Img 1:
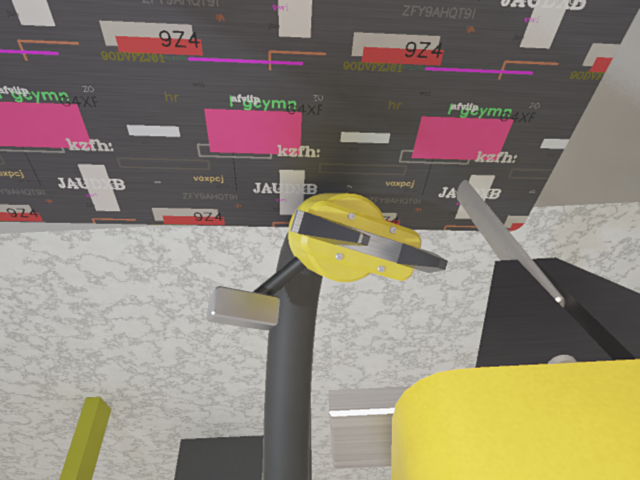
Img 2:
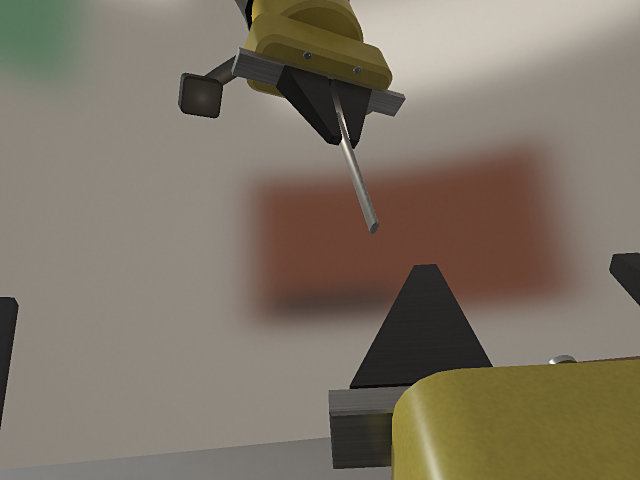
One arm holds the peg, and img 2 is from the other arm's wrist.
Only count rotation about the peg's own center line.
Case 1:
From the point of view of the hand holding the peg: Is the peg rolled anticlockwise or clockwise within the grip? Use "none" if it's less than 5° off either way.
clockwise

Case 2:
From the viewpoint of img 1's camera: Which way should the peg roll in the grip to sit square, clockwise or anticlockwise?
anticlockwise
